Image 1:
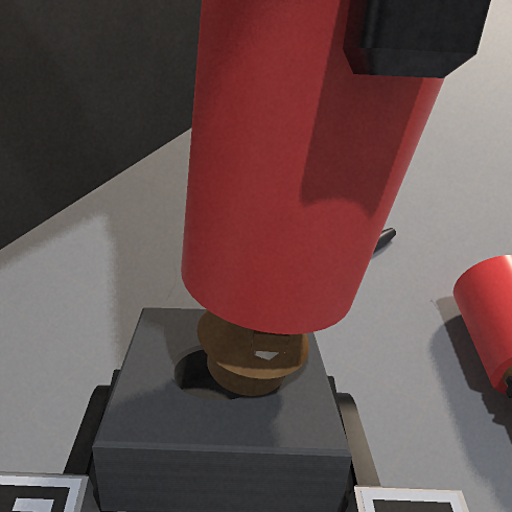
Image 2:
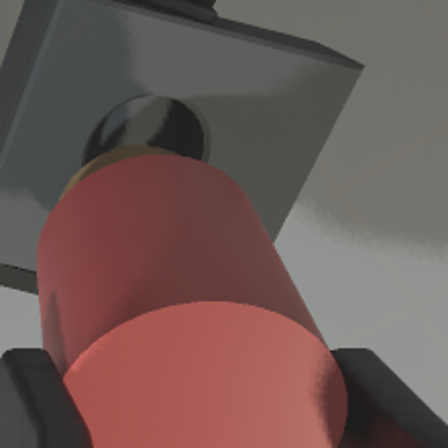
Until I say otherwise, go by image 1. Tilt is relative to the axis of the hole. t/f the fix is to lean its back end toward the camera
false

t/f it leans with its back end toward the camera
true

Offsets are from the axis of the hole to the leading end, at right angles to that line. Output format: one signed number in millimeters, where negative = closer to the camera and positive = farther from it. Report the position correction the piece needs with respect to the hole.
1

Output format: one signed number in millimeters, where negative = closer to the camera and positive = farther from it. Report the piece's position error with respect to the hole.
-1

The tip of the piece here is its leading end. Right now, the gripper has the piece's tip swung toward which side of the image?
Left

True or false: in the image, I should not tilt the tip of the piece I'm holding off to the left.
True

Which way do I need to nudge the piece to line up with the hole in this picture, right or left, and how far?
Left, 6 mm
